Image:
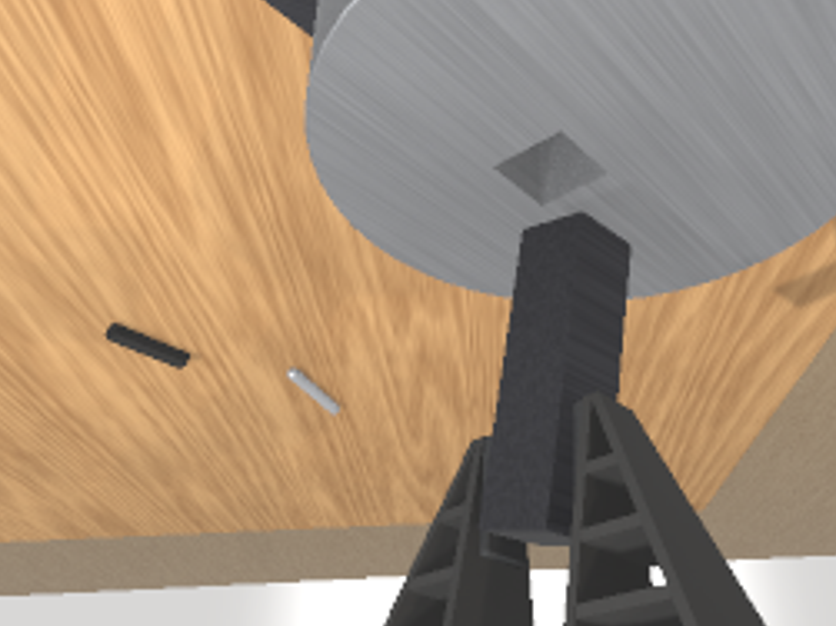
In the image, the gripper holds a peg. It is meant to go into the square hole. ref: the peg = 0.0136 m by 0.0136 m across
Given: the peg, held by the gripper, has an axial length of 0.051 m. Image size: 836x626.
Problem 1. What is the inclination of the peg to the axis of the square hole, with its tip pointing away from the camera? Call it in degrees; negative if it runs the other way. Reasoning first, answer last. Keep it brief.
If it were straight, the peg would be seen about 55° from end-on
It's seen about 63° from end-on
Its back end leans 63 - 55 = 8° further from the camera, so its tip points nearer to the camera
=> -8

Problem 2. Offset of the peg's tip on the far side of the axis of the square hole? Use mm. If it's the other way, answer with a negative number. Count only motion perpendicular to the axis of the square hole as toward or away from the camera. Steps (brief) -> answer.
Tip at (577, 235), square hole at (551, 170)
Gap along the axis ≈ 10.2 mm
Pushed straight in, it lands at (572, 189)
Its miss has a component of 20.8 px further from the camera
Scale that way ≈ 3.5 px/mm
Offset = 20.8 / 3.5 = 5.9 mm
=> 5.9

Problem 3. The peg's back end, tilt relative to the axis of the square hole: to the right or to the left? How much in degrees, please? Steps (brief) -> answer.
Tip at (577, 235)
50 mm back along its center line: (542, 528)
If it were straight, that would be at (605, 520)
The difference has a component of 63.9 px to the left
At about 6.79 px/mm, that's 63.9 / 6.79 = 9.4 mm
Its back end leans asin(9.4 / 50) = 11° that way, so its tip points to the right
=> left, 11°
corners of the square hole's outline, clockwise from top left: (492, 167), (561, 130), (608, 173), (542, 205)
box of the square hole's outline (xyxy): [492, 130, 608, 205]
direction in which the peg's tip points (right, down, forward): [0.12, -0.90, 0.41]
